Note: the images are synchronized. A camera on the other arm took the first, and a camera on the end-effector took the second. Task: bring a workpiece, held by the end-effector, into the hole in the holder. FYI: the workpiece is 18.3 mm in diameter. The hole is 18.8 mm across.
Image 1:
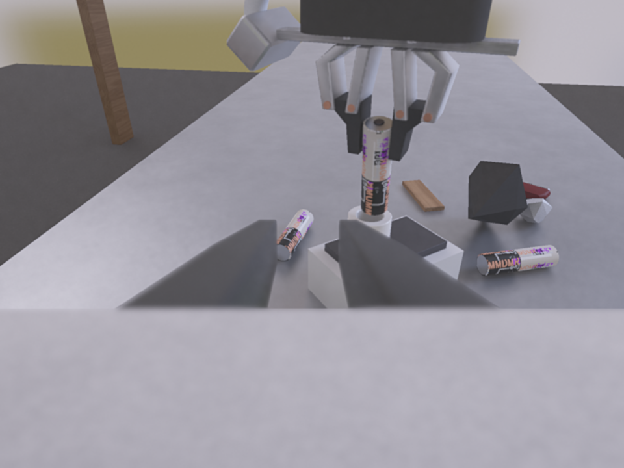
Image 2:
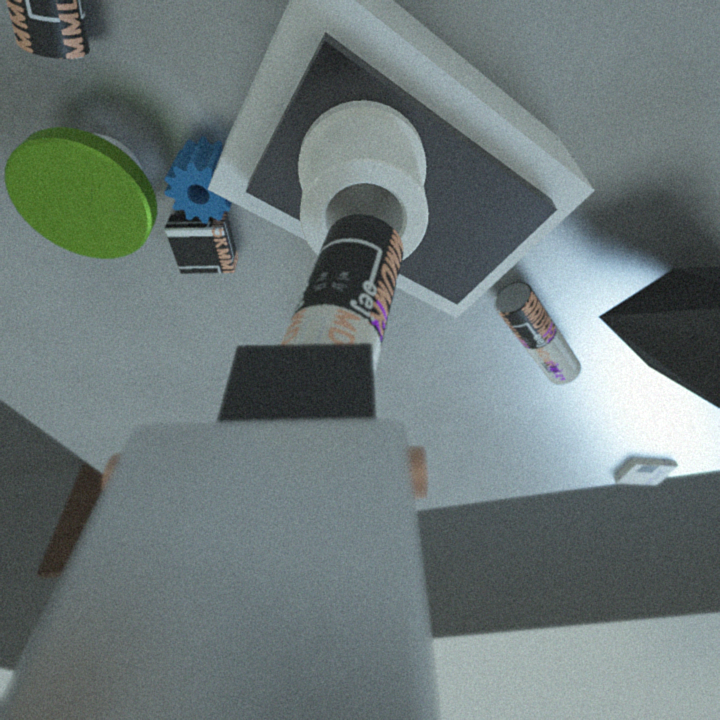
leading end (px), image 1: (374, 207)
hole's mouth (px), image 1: (369, 214)
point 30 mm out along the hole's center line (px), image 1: (373, 175)
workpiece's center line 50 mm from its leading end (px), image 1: (377, 145)
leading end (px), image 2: (364, 247)
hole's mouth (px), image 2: (364, 221)
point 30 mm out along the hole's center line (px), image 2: (367, 306)
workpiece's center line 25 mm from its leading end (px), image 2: (339, 323)
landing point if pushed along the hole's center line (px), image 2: (364, 230)
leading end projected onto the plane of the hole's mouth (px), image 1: (373, 215)

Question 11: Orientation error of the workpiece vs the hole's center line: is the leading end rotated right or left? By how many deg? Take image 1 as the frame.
right, 1°

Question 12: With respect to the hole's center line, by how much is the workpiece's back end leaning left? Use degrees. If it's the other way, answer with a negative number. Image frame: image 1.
1

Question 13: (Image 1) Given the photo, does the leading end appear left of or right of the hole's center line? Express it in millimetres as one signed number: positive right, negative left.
2.4

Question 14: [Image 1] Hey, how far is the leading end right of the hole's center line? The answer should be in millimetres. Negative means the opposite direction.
2.4

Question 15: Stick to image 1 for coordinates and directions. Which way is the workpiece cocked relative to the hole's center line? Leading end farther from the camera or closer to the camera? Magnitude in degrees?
farther, 13°

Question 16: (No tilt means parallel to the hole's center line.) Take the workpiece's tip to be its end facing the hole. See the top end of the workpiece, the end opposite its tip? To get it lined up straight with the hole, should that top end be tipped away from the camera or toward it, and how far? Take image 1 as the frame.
Away from the camera, 13 degrees.

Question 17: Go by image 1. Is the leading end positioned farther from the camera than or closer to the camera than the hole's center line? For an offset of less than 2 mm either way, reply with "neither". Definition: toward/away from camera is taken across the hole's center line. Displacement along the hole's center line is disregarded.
neither

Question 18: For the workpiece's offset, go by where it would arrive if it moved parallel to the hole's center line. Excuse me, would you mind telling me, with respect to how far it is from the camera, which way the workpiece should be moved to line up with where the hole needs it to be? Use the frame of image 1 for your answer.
Farther from the camera

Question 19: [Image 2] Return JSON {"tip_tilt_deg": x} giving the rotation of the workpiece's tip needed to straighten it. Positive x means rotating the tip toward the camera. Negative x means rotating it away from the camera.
{"tip_tilt_deg": -2}

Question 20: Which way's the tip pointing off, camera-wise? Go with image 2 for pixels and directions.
Toward the camera.
